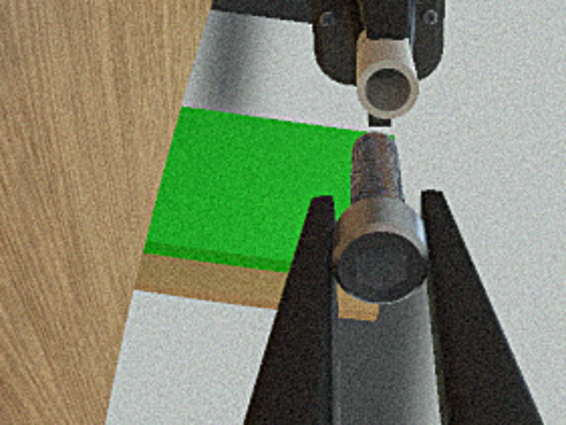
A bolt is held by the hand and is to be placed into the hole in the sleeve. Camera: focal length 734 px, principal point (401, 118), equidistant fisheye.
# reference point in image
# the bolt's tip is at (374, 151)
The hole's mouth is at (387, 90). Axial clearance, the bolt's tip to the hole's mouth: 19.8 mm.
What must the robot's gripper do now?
Shift the bolt 3.3 mm right and 3.8 mm to the near side. Then slide it straight in.
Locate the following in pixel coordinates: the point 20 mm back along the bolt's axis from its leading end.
(377, 208)
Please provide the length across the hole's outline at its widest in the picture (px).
46 px
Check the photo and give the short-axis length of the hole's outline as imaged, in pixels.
43 px
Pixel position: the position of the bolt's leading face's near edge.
(372, 130)
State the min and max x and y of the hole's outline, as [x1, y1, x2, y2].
[365, 68, 410, 111]
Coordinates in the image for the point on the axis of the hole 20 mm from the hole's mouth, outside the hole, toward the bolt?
(392, 129)
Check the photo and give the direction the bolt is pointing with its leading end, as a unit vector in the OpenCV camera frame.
[-0.06, -0.37, 0.93]
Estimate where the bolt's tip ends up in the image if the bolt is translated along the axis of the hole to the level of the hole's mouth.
(372, 110)
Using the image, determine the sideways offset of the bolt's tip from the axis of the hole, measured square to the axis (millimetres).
5.1 mm
